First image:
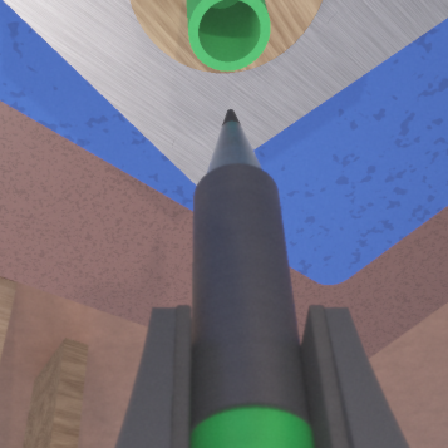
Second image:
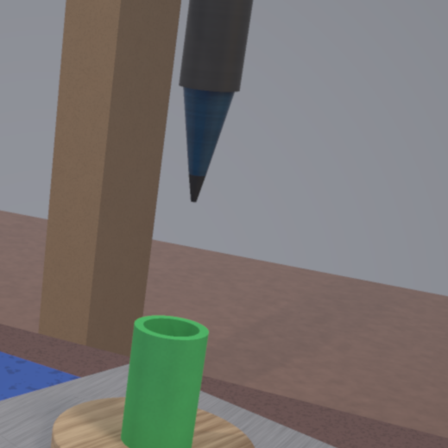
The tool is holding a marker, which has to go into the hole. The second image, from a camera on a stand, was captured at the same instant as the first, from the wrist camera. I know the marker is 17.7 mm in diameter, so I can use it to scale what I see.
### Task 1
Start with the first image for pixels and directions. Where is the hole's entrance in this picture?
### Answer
x=229, y=31

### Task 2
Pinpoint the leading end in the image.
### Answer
x=230, y=112

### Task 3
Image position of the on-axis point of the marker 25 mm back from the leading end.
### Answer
x=234, y=173

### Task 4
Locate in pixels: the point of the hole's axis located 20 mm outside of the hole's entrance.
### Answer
x=235, y=65

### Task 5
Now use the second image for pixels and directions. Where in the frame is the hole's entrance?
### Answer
x=171, y=327

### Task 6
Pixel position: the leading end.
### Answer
x=193, y=201

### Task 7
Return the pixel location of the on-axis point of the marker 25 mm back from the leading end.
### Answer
x=204, y=118

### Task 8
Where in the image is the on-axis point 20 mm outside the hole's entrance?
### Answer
x=179, y=267

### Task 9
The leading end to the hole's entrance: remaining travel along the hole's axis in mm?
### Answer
42 mm

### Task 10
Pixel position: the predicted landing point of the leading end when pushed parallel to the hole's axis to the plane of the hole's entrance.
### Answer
x=176, y=330

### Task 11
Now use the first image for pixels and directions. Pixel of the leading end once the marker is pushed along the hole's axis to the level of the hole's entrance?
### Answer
x=219, y=35

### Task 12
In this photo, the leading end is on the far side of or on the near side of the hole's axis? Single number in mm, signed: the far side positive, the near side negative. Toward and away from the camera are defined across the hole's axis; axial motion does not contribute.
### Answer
0

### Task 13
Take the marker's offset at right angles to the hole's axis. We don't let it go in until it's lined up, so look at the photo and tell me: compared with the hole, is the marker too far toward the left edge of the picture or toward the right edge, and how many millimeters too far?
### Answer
Toward the left edge, 3 mm

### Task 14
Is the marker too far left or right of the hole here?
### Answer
left

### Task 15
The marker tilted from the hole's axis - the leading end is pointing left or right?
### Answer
Right

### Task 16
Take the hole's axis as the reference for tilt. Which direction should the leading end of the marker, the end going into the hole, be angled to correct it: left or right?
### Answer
left

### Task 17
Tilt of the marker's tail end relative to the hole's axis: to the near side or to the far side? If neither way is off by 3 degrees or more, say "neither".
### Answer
neither

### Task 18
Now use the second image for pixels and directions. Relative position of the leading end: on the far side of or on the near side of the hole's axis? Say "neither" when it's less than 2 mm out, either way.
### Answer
Near side
